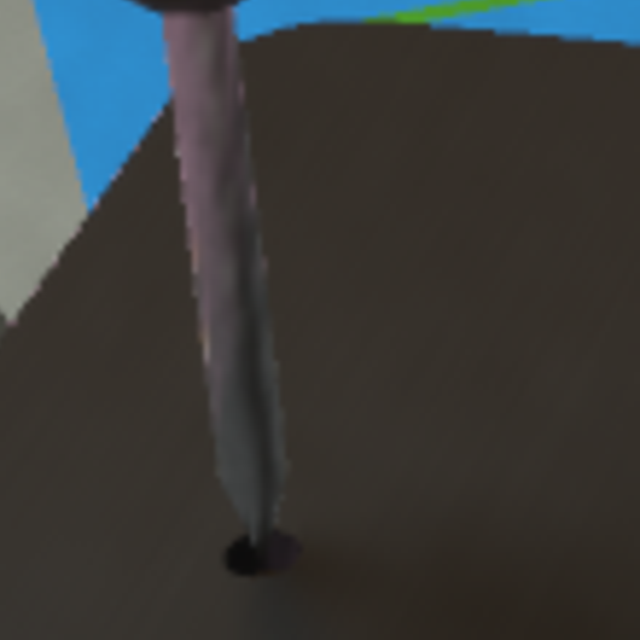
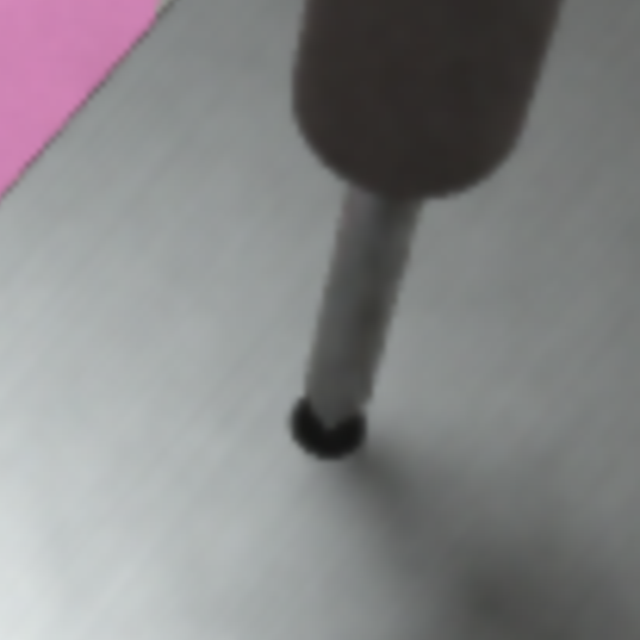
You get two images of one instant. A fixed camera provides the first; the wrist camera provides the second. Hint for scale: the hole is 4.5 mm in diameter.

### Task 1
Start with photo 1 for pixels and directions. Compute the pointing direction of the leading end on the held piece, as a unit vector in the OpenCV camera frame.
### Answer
[-0.02, 0.83, 0.55]
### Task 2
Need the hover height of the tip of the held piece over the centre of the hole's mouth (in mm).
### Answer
0.2 mm
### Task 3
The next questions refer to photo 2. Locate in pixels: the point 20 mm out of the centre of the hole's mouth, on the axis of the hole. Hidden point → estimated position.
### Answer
(348, 274)
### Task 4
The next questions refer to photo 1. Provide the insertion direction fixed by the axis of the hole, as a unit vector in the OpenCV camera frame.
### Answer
[0.02, 0.82, 0.57]
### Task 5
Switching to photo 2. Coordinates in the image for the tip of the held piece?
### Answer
(328, 425)
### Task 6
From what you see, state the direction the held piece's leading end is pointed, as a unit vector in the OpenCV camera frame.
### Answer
[0.00, 0.40, 0.92]
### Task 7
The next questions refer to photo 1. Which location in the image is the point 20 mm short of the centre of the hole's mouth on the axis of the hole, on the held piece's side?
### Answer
(212, 266)
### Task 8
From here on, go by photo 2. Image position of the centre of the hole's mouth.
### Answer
(328, 424)
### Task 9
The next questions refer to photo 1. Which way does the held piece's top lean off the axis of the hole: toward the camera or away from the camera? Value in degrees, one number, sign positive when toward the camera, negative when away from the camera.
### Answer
0
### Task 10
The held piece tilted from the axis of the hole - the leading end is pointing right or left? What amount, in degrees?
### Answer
left, 2°
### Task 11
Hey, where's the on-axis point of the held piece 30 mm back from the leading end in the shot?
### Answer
(209, 107)
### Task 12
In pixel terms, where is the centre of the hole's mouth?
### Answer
(262, 553)
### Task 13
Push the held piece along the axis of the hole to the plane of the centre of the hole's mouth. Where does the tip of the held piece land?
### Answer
(263, 555)
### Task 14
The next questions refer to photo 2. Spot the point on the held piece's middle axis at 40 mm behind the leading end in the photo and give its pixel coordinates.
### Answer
(409, 93)
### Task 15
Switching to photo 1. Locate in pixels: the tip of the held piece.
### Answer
(263, 553)
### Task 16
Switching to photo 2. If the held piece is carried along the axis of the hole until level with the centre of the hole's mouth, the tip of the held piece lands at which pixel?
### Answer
(328, 426)
